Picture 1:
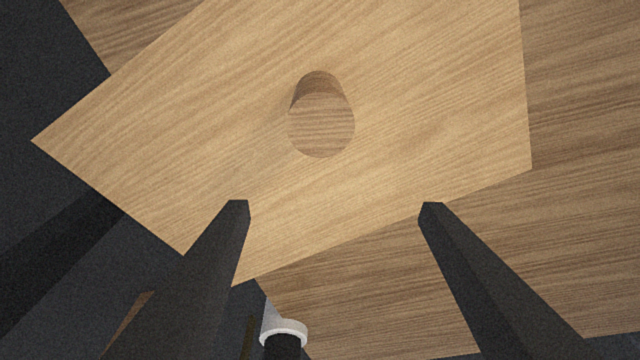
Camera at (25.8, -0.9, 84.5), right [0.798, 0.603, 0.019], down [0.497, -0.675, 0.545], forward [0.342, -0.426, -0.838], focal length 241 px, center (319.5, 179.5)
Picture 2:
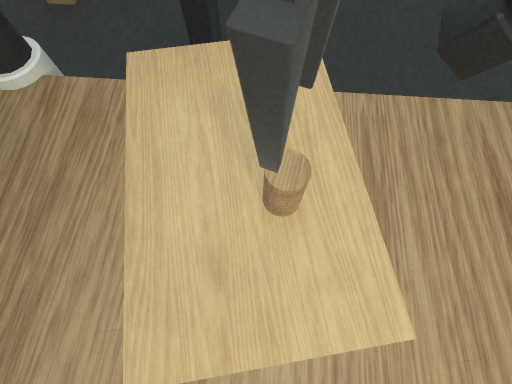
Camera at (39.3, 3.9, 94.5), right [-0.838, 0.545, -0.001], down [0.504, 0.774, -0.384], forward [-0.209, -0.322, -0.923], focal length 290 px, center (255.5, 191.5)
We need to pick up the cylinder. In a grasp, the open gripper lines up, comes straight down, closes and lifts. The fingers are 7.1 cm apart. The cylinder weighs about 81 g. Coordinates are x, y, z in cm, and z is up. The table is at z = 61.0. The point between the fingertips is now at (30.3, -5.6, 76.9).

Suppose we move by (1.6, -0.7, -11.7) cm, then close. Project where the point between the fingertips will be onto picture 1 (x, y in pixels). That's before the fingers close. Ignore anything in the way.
(335, 135)

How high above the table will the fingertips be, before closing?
4.2 cm

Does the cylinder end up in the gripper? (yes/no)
no
